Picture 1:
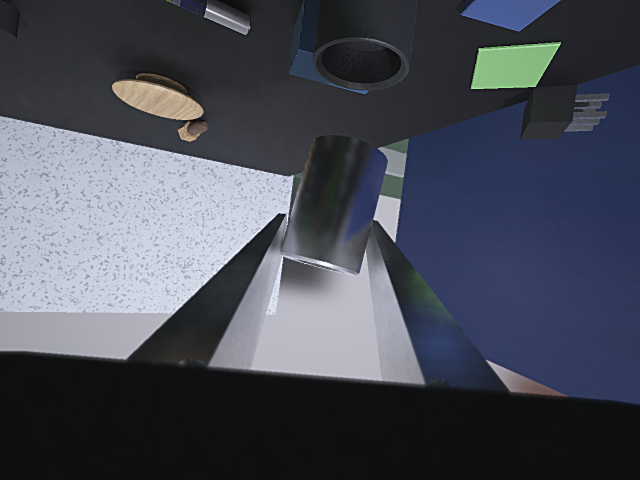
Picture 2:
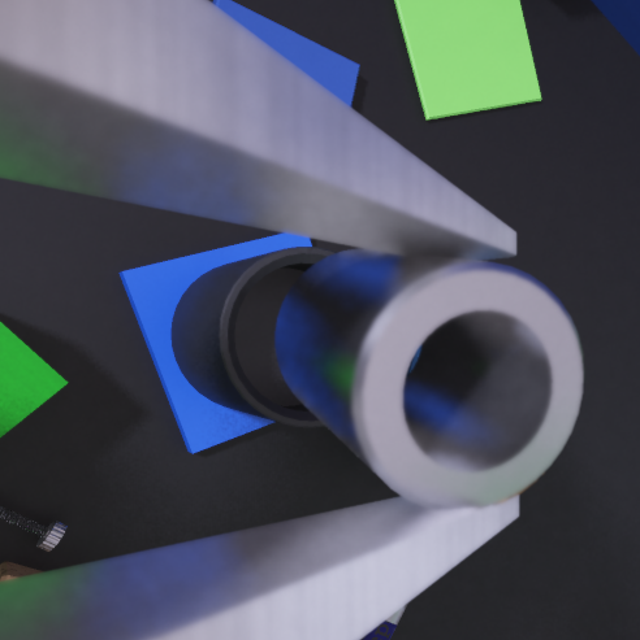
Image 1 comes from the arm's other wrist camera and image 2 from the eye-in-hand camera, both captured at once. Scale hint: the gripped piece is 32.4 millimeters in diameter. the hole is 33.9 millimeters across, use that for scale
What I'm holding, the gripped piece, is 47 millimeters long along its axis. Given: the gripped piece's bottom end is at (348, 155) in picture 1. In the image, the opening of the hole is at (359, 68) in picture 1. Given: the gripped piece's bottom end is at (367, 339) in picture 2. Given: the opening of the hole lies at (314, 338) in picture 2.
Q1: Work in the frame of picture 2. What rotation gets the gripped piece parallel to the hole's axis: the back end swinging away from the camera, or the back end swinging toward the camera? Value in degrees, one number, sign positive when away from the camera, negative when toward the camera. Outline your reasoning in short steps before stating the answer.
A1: Leading end at (367, 339)
30 mm back along its center line: (430, 368)
If it were straight, that would be at (456, 341)
The difference has a component of 23.9 px toward the camera
At about 5.87 px/mm, that's 23.9 / 5.87 = 4.1 mm
Its back end leans asin(4.1 / 30) = 8° that way, so its leading end points away from the camera
Answer: 8

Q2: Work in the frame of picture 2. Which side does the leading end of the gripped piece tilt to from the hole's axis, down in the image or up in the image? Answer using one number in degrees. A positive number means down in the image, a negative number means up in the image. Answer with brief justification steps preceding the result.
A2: Leading end at (367, 339)
30 mm back along its center line: (430, 368)
If it were straight, that would be at (456, 341)
The difference has a component of 27.8 px down in the image
At about 6.81 px/mm, that's 27.8 / 6.81 = 4.1 mm
Its back end leans asin(4.1 / 30) = 8° that way, so its leading end points up in the image
Answer: -8

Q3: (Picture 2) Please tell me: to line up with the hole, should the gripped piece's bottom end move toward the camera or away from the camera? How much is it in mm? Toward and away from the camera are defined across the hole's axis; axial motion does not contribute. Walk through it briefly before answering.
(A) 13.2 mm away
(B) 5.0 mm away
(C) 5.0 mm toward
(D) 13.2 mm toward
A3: Picture 2: leading end at (367, 339), hole at (314, 338)
Picture 1: leading end at (348, 155), hole at (359, 68)
Let g be the gap along the axis, d the offset away from picture 2's camera, and s the offset downward in picture 2
s ≈ 0.1 mm
In picture 2 it looks 9.3 mm out along the axis: 0.36 g + 0.93 d = 9.3
In picture 1 it looks 31.7 mm out along the axis: 0.88 g + 0.47 d - 0.01 s = 31.7
Solving: g = 38.7 mm, d = -5.0 mm
Answer: B
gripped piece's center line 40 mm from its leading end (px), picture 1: (323, 248)
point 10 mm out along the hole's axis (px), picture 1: (356, 91)
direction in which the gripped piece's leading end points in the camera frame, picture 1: [0.26, -0.96, 0.12]
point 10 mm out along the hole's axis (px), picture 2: (331, 338)
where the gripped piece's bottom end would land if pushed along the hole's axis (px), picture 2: (292, 338)
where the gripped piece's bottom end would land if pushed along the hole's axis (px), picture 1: (361, 62)

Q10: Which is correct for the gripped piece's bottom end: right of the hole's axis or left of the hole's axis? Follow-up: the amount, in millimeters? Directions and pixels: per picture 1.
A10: right, 0.1 mm
